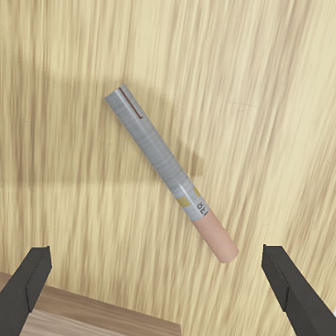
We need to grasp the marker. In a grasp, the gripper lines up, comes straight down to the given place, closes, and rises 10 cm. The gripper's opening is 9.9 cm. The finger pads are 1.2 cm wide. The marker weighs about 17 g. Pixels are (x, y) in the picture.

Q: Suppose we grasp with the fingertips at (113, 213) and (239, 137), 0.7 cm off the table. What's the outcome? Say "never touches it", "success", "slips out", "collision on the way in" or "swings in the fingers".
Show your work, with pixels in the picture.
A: Way in: clear.
The fingers overlap it by 0.9 cm from their tips.
Width at the pads: 1.5 cm
Once gripped, the pads press on it head-on.
Weight: about 17 g
Center of mass: (176, 179), 0.2 cm horizontally from the middle of where it's gripped
The pads can hold that.
Answer: success
